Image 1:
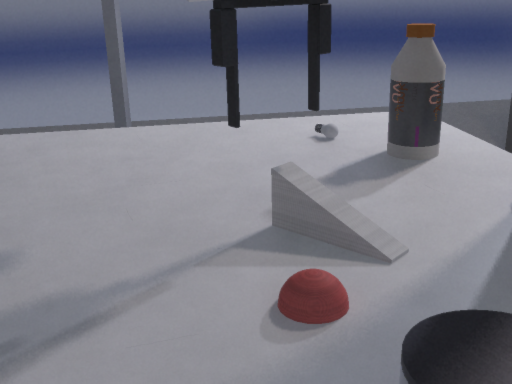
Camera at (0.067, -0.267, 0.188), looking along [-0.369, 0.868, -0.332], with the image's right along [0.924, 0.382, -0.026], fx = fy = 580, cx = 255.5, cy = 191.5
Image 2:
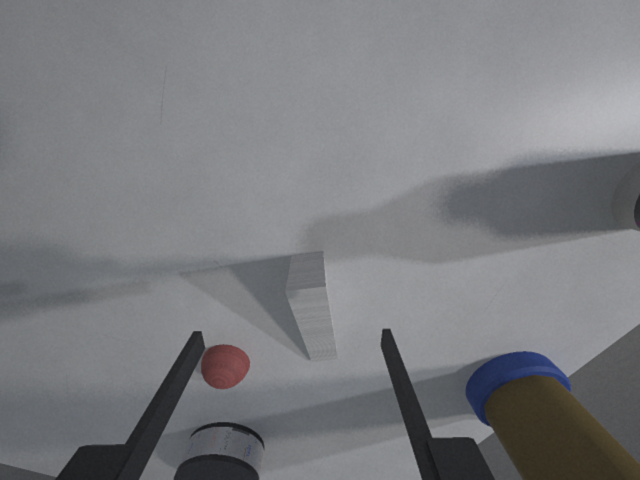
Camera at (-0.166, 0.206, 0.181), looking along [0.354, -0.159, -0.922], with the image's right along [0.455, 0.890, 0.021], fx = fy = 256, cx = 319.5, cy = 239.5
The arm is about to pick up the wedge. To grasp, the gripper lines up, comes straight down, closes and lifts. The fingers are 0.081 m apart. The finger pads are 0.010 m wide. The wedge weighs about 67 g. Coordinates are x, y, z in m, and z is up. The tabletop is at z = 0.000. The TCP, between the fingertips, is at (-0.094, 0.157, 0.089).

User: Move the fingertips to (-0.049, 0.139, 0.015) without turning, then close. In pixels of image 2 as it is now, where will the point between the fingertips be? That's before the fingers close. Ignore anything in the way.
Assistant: (308, 315)

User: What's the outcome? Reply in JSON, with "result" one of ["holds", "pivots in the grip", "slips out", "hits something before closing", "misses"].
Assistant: {"result": "holds"}

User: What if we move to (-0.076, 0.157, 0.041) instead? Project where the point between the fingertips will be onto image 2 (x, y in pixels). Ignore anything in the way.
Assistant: (312, 301)

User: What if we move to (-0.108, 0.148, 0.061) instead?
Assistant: (268, 287)
